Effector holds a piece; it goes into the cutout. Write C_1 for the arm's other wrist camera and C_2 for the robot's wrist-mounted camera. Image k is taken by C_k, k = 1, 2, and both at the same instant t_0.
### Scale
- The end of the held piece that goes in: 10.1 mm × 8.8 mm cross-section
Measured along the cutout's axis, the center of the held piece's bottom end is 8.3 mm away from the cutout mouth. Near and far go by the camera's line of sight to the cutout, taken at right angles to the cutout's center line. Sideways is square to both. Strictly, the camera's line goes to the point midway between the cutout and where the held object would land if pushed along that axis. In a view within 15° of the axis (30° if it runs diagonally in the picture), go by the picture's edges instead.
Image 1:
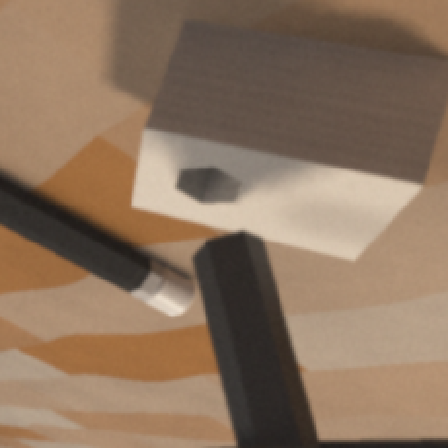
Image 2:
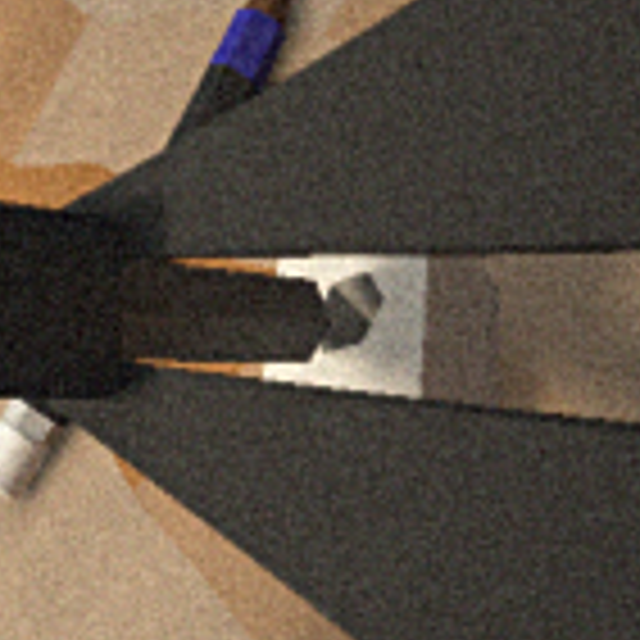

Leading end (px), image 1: [226, 246]
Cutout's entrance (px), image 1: [207, 186]
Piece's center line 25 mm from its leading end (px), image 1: [266, 404]
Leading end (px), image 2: [294, 320]
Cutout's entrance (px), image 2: [346, 312]
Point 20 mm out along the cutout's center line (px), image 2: [245, 217]
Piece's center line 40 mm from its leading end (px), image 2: [46, 303]
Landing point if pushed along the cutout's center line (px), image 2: [334, 357]
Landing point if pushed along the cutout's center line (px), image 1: [242, 198]
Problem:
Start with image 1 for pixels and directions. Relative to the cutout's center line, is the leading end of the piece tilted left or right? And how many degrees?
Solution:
Left, 28 degrees
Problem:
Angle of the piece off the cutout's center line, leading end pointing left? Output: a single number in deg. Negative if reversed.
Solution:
28
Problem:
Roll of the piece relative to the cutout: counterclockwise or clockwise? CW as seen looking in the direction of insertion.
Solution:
Clockwise
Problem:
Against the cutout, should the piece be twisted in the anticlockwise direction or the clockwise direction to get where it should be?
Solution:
anticlockwise
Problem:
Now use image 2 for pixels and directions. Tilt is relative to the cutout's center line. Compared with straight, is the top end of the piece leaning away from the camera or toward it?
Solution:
Toward
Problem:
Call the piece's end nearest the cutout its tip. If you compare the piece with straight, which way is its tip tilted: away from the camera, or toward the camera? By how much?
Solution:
Away from the camera, 22 degrees
